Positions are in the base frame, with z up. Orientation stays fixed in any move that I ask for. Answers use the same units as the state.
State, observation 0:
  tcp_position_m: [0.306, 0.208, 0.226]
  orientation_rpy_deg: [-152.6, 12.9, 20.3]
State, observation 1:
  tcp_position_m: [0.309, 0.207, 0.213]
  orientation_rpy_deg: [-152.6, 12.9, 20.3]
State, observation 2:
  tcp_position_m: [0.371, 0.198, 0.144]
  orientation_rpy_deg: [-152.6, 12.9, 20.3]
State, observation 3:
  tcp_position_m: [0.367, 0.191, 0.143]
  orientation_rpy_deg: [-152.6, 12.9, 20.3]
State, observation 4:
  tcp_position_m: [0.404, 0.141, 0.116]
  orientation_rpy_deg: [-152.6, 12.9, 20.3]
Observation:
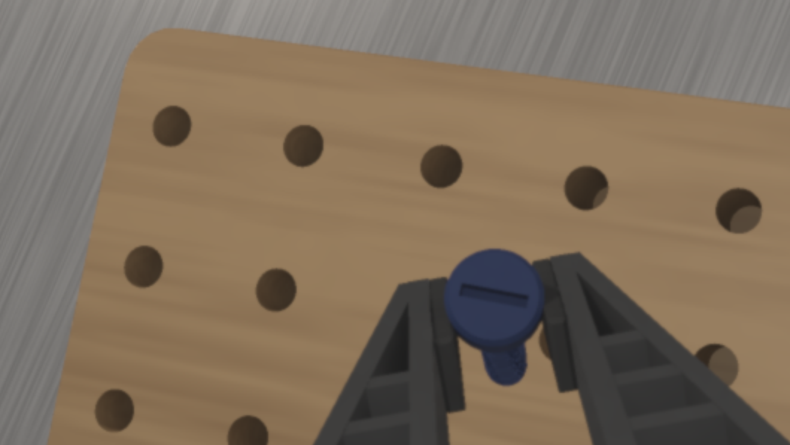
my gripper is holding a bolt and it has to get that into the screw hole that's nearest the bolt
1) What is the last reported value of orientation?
[-152.6, 12.9, 20.3]
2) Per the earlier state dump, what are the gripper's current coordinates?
[0.404, 0.141, 0.116]
